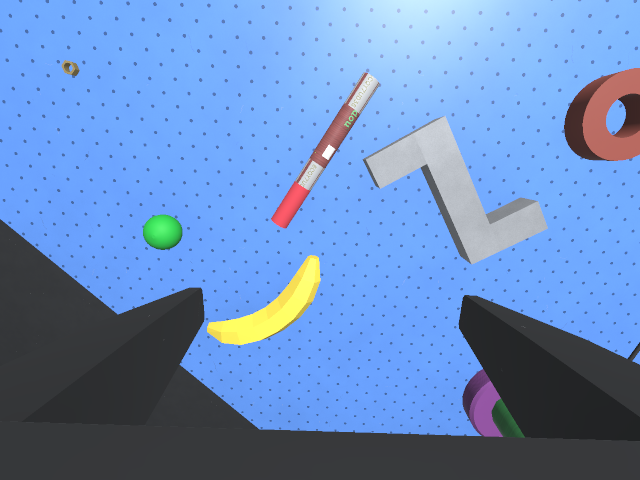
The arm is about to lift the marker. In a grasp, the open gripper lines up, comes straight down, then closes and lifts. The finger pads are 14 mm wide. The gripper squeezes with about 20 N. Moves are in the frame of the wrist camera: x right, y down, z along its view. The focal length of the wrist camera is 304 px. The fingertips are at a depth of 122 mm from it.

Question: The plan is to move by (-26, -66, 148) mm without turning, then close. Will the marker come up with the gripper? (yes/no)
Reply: yes

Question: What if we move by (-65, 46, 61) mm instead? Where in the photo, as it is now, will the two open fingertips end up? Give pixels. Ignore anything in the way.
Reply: (133, 358) and (304, 363)

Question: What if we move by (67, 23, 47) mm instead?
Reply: (356, 327) and (541, 332)
